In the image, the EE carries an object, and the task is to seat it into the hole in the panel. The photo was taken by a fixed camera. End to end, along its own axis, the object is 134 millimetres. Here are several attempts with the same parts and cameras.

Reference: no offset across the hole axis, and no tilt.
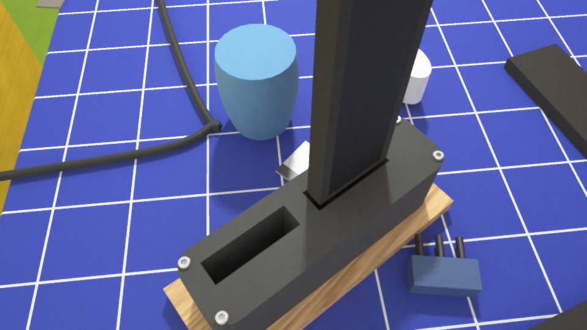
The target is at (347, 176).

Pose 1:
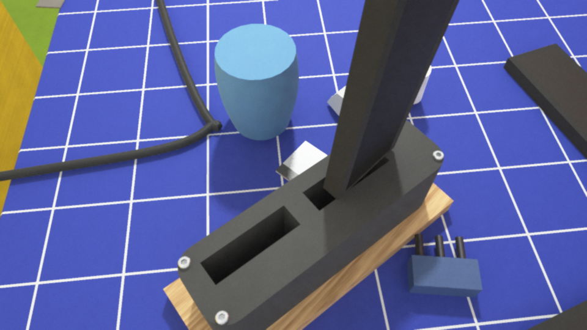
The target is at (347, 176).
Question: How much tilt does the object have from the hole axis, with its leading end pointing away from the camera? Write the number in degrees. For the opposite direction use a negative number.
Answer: +3
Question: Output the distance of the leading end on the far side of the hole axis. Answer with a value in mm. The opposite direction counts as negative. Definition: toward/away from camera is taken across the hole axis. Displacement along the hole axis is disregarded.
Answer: +6.1
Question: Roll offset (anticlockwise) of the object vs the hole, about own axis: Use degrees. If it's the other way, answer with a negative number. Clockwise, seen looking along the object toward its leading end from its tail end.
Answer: +7
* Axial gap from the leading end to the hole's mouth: 0.6 mm

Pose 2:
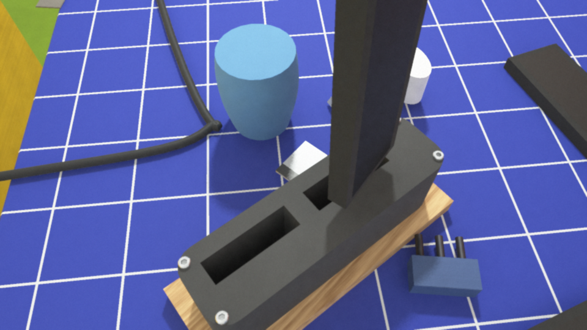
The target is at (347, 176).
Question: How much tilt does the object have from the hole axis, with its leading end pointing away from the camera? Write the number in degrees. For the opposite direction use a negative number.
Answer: 0
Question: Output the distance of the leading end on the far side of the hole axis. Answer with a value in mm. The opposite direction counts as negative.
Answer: -2.3
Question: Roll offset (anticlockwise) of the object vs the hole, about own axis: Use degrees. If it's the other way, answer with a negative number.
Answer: +15
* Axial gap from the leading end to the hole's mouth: 9.4 mm

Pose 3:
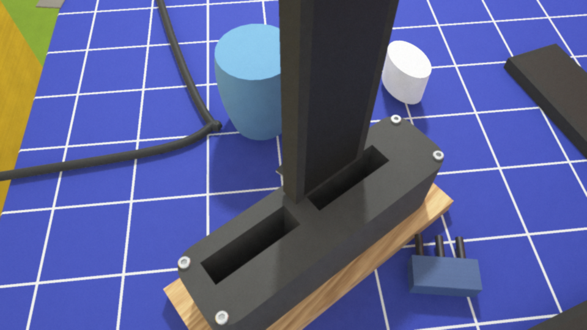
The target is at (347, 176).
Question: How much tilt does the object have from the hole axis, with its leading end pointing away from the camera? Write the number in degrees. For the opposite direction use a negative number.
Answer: 0
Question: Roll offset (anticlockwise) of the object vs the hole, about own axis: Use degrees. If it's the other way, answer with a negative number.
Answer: +1
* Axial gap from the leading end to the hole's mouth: 0.2 mm

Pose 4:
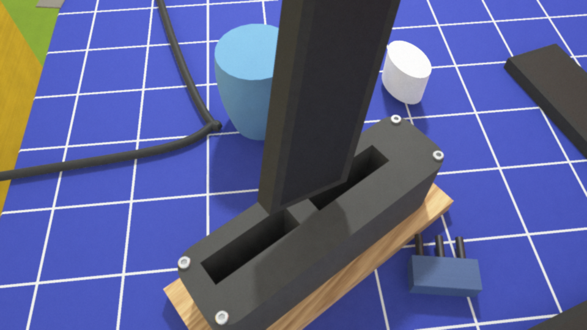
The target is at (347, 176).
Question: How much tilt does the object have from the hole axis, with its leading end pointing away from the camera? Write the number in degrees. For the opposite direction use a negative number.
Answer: -16
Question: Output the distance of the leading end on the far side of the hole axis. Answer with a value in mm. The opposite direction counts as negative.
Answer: -22.0
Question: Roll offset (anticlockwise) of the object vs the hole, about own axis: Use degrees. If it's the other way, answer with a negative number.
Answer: -3
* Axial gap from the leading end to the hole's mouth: 15.4 mm

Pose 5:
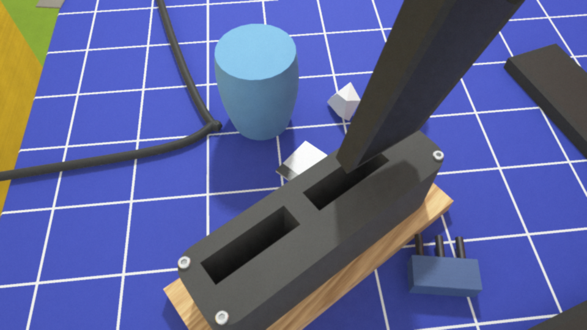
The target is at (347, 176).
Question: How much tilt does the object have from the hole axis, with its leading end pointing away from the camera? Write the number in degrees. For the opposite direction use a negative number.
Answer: +14
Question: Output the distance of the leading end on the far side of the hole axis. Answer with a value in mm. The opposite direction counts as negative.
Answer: +14.3
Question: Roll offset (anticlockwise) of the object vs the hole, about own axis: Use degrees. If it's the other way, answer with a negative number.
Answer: -5
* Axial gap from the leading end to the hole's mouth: 13.2 mm
